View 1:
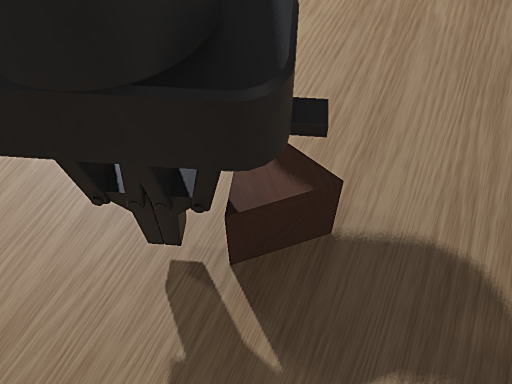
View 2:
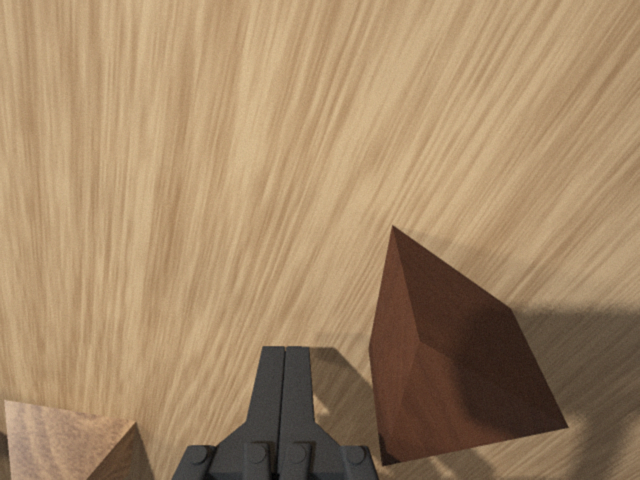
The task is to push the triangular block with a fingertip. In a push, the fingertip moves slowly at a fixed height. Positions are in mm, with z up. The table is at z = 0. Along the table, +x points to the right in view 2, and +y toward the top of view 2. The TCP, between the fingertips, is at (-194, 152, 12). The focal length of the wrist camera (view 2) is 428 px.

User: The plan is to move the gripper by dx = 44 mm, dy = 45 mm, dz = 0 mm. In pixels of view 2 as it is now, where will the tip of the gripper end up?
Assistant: (437, 259)

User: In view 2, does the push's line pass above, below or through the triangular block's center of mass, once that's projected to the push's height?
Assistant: Above it

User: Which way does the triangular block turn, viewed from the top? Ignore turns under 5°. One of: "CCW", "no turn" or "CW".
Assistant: CW
